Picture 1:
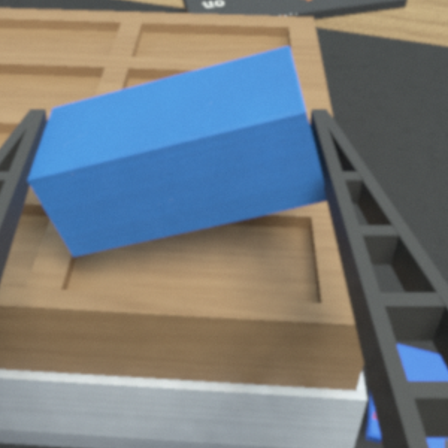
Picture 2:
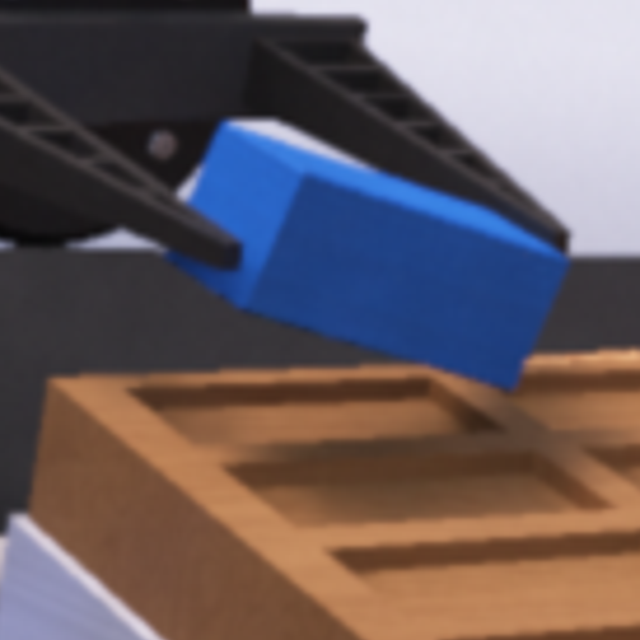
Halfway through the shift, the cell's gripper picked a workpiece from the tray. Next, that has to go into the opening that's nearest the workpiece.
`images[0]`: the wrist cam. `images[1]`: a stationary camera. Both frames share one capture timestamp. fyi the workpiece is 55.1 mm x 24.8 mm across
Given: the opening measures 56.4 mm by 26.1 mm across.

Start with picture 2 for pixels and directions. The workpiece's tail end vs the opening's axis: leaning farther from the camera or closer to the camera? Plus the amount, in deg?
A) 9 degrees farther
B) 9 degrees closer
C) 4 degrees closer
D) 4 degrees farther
A
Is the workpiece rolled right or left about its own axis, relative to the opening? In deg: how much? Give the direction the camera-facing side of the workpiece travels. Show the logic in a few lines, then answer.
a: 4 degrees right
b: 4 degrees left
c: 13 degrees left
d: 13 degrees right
Across its leading end, its midline runs from (204, 286) to (467, 365)
Matched to the opening, that would run from (199, 282) to (473, 369)
So it's rolled about 4° right
=> a
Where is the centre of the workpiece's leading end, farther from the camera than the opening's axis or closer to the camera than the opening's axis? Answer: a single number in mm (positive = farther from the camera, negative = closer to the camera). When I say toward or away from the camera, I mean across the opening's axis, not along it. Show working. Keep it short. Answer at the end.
Picture 2: leading end at (339, 327), opening at (317, 409)
Picture 1: leading end at (197, 191), opening at (194, 250)
Let g be the gap along the axis, d the offset away from picture 2's camera, and s the offset to the right in picture 2
s ≈ 1.4 mm
In picture 2 it looks 13.3 mm out along the axis: 0.95 g + 0.32 d = 13.3
In picture 1 it looks 12.9 mm out along the axis: 0.68 g - 0.61 d + 0.42 s = 12.9
Solving: g = 15.1 mm, d = -3.3 mm
=> -3.3
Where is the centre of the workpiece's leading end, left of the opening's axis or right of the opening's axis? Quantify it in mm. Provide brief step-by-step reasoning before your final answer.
Leading end at (339, 327), opening at (317, 409)
Gap along the axis ≈ 15.2 mm
Pushed straight in, it lands at (325, 417)
Its miss has a component of 8.9 px right
Scale that way ≈ 6.34 px/mm
Offset = 8.9 / 6.34 = 1.4 mm
=> Right, 1.4 mm
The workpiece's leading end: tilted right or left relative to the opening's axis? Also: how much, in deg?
Left, 14 degrees
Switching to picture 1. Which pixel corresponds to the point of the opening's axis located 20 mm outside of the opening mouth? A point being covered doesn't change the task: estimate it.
(194, 186)
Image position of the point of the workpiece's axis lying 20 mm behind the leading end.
(168, 122)
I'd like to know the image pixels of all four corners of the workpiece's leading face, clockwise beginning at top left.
(92, 183), (308, 132), (325, 201), (77, 256)
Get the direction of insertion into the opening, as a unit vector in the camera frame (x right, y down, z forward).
[0.00, 0.82, 0.58]
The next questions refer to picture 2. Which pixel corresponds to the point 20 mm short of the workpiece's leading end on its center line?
(390, 211)
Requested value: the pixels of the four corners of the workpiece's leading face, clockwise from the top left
(167, 260), (428, 341), (507, 391), (243, 312)
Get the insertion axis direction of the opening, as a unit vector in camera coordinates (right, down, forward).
[-0.18, 0.96, 0.22]
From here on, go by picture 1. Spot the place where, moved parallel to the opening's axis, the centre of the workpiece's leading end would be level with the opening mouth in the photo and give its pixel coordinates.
(197, 239)
